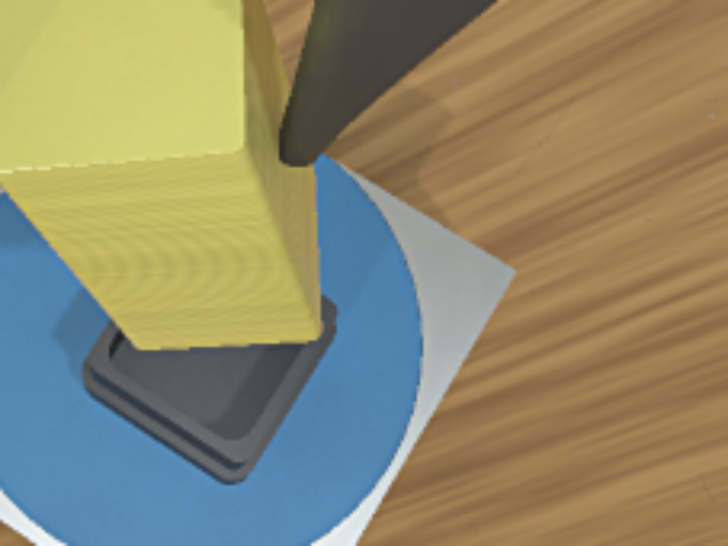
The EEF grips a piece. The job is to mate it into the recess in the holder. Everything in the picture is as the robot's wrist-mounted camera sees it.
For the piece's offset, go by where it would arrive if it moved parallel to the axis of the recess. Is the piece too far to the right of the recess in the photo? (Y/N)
N
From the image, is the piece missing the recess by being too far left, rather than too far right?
Yes
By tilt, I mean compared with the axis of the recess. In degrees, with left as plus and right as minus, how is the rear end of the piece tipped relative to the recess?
+13°
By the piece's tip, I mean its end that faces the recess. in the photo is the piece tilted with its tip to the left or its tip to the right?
right
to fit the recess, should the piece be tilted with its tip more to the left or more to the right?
left
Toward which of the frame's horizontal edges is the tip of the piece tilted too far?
Toward the bottom edge
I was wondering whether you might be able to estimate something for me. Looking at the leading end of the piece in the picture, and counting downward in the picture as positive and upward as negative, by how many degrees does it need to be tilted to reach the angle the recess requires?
-7°
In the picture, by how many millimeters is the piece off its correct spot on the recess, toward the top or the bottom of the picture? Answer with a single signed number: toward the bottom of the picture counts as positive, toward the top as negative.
+4.2 mm
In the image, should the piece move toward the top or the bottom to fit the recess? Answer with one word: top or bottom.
top
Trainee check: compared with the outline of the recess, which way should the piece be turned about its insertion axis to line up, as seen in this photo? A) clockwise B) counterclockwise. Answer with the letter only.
A
